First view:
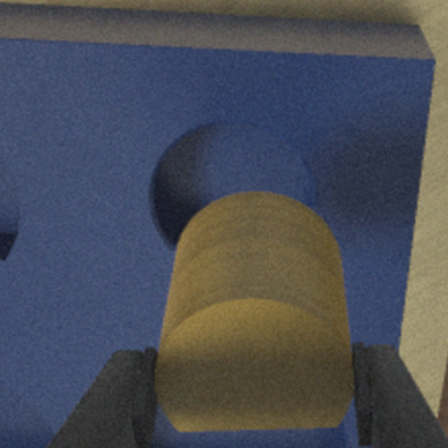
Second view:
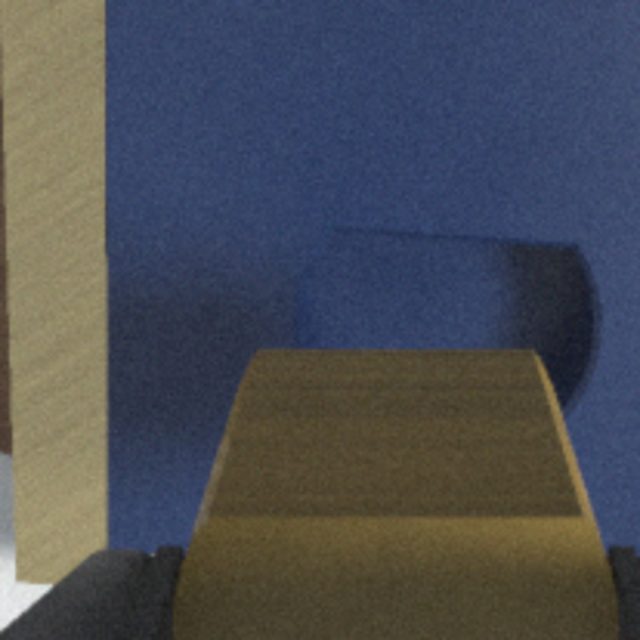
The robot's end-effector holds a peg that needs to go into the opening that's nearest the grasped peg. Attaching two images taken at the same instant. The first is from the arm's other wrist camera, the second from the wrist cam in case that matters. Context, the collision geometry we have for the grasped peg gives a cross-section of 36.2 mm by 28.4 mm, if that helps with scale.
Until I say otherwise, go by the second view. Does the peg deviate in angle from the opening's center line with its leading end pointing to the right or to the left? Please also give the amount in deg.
Left, 1°
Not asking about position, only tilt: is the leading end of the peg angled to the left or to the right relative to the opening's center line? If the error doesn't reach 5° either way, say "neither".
neither
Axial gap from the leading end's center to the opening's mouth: 36.1 mm
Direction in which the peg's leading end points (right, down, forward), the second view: [0.00, -0.31, 0.95]
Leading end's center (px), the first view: [259, 270]
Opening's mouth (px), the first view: [234, 204]
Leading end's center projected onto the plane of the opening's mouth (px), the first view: [258, 199]
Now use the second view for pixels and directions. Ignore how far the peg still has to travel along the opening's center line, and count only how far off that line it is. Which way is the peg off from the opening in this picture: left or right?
left
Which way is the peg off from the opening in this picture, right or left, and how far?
Left, 5.9 mm
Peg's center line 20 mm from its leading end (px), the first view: [257, 318]
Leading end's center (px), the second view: [395, 438]
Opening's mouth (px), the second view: [446, 329]
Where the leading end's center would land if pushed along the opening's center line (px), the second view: [402, 337]
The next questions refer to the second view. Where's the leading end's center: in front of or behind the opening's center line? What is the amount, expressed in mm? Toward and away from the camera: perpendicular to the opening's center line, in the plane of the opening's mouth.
Behind, 1.2 mm
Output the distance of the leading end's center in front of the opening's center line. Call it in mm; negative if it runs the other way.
-1.2
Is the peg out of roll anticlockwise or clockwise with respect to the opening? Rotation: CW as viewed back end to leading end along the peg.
Anticlockwise
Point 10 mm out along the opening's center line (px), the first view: [234, 222]
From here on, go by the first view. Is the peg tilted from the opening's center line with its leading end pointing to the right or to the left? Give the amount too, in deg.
Right, 1°
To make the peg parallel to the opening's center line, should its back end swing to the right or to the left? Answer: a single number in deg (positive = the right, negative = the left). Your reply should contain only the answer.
+1
